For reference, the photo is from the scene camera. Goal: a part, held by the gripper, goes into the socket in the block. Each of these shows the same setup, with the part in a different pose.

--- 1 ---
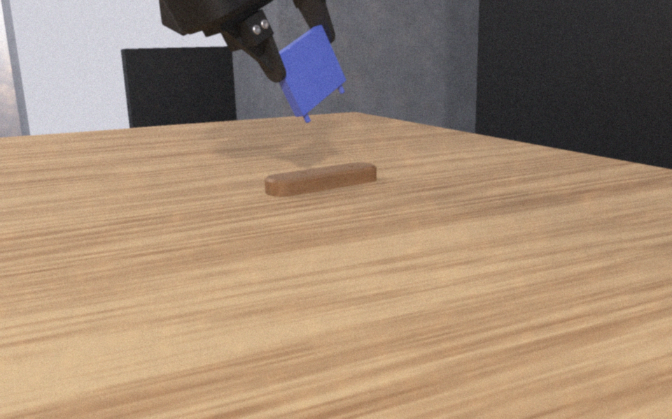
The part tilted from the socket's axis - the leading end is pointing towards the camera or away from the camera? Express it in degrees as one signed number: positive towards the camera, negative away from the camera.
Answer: -13
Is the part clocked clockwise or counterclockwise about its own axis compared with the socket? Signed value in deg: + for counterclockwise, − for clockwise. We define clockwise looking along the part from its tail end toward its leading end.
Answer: 15
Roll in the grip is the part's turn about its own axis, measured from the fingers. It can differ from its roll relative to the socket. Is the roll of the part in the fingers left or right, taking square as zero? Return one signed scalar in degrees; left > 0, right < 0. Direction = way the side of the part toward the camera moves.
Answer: 0
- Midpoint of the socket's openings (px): [328, 169]

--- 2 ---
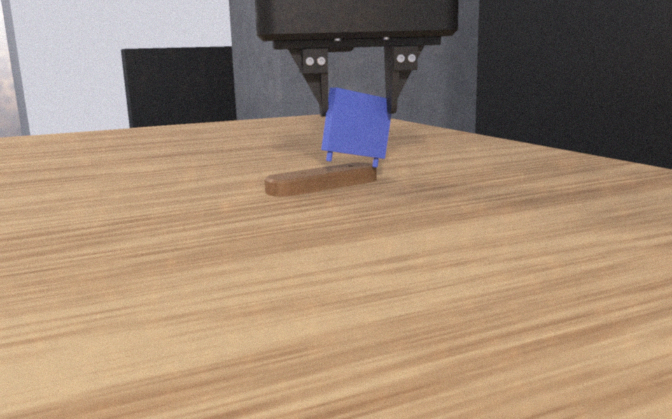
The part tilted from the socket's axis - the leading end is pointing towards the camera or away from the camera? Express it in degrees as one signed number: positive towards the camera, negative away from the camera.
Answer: 9
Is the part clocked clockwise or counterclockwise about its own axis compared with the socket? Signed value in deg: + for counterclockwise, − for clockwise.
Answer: 1
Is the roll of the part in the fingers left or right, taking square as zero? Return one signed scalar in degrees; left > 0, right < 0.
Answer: -25
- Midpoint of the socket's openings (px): [328, 169]

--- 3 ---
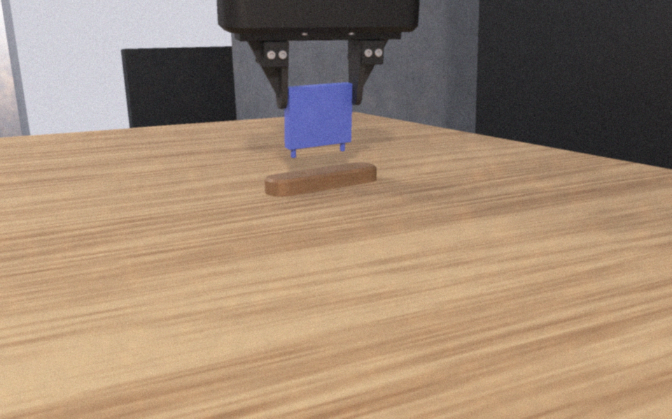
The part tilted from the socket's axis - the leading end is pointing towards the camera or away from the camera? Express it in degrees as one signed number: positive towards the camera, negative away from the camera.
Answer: -6
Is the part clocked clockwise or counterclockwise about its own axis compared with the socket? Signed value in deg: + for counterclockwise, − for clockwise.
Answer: -3
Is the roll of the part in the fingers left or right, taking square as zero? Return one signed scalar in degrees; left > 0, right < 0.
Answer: -11
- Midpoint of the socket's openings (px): [328, 169]
